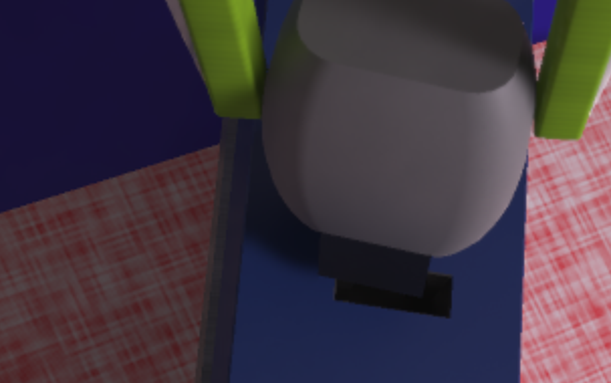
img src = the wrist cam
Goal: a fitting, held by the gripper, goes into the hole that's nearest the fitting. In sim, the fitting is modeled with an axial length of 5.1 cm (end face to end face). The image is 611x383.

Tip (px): [379, 245]
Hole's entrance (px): [396, 253]
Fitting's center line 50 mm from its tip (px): [411, 30]
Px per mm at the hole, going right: 5.6
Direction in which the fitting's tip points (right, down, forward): [-0.12, 0.38, 0.92]
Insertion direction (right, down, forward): [-0.28, 0.21, 0.94]
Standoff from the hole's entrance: 2.4 mm
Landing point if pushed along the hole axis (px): [376, 250]
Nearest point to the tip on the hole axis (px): [400, 248]

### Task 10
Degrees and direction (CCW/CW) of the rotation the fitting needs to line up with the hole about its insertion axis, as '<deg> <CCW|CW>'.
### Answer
9 CCW

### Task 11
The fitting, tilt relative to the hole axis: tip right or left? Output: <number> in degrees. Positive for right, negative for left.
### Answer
9

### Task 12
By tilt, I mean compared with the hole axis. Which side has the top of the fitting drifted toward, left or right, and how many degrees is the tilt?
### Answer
Left, 9°

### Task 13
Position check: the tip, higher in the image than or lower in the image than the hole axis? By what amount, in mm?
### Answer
Higher, 0.1 mm

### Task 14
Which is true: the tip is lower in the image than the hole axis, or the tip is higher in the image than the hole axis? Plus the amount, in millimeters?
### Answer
Higher, 0.1 mm

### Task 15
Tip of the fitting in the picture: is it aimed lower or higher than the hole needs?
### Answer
lower
